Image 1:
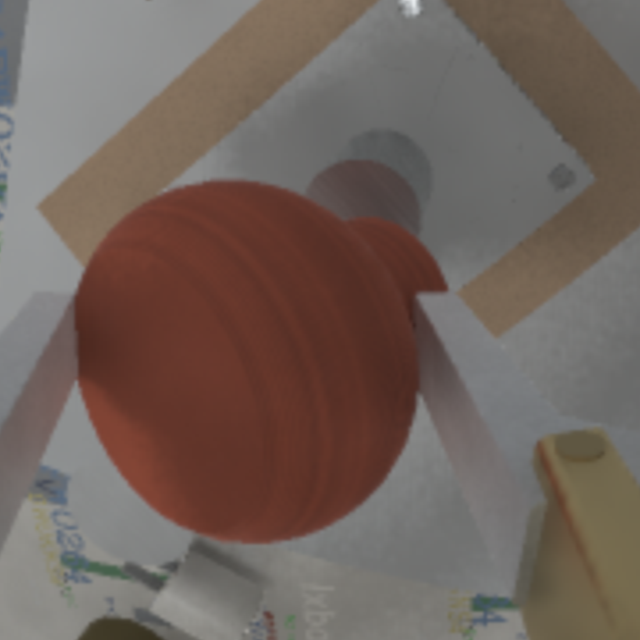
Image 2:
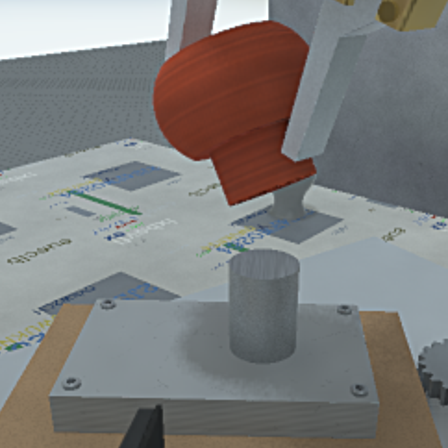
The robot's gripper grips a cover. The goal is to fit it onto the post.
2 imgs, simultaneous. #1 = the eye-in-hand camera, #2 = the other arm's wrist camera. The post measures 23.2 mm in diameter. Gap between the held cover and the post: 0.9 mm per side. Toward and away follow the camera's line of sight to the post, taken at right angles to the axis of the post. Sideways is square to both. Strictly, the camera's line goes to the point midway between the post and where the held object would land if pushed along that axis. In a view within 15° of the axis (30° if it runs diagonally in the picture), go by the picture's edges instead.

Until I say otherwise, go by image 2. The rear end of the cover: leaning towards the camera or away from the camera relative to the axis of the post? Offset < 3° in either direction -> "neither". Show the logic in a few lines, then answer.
If it were straight, the cover would be seen about 71° from end-on
It's seen about 92° from end-on
Its rear end leans 92 - 71 = 21° away from the camera, so its leading end points towards the camera
Answer: Away
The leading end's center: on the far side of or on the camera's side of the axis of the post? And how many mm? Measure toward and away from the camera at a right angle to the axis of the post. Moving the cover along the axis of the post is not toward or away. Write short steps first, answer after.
Image 2: leading end at (273, 190), post at (264, 263)
Image 1: leading end at (378, 302), post at (359, 218)
Let g be the gap along the axis, d the offset away from image 2's camera, and s the offset to the right in image 2
s ≈ 2.2 mm
In image 2 it looks 21.7 mm out along the axis: 0.9 g + 0.43 d = 21.7
In image 1 it looks 9.0 mm across the axis (right is positive): -0.93 d + 0.37 s = 9.0
Solving: g = 28.3 mm, d = -8.8 mm
Answer: Camera's side, 8.8 mm
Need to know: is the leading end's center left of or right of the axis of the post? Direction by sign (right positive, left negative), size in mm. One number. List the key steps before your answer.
Leading end at (273, 190), post at (264, 263)
Gap along the axis ≈ 28.2 mm
Pushed straight on, it lands at (270, 275)
Its miss has a component of 6.9 px right
Scale that way ≈ 3.13 px/mm
Offset = 6.9 / 3.13 = 2.2 mm
Answer: 2.2
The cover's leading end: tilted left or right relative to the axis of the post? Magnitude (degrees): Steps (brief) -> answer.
Leading end at (273, 190)
30 mm back along its center line: (236, 92)
If it were straight, that would be at (275, 85)
The difference has a component of 39.9 px left
At about 3.54 px/mm, that's 39.9 / 3.54 = 11.3 mm
Its rear end leans asin(11.3 / 30) = 22° that way, so its leading end points right
Answer: Right, 22°
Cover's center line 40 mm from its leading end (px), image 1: (172, 388)
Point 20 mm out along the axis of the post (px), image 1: (340, 252)
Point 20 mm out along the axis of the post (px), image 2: (265, 205)
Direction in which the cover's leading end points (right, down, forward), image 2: [0.35, 0.93, 0.09]
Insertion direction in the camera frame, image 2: [-0.03, 0.89, 0.45]
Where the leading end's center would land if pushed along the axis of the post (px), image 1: (398, 246)
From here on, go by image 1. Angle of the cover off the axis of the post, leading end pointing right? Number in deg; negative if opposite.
28
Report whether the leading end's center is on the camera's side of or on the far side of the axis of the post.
Far side
